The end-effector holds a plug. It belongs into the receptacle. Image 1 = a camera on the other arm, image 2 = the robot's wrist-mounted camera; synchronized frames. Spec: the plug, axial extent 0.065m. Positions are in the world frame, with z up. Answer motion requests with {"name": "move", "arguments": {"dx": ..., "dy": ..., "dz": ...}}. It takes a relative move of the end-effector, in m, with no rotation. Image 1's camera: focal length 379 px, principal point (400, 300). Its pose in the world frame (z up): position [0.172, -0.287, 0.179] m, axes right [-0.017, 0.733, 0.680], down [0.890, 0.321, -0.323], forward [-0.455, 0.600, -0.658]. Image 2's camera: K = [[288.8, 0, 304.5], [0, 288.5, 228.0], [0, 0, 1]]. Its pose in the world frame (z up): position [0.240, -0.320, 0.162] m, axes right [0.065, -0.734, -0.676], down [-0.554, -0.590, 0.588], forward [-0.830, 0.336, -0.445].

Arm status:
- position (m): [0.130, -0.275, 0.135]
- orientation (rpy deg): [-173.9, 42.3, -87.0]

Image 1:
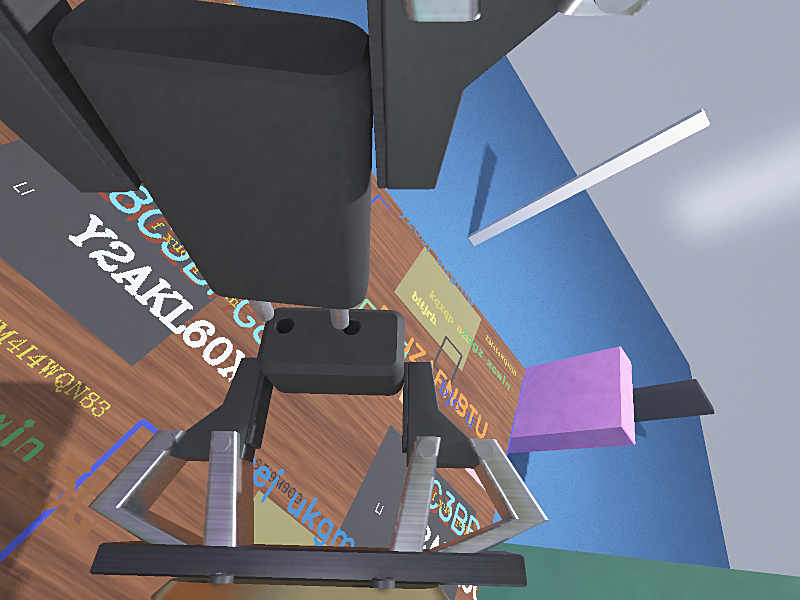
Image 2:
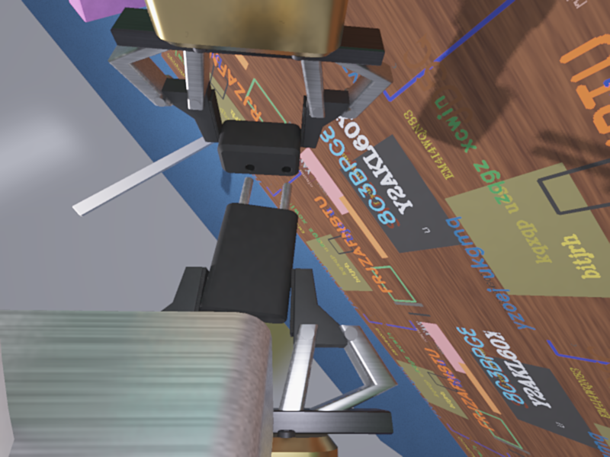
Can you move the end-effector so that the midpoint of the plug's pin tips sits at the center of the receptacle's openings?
{"name": "move", "arguments": {"dx": -0.003, "dy": 0.009, "dz": -0.008}}
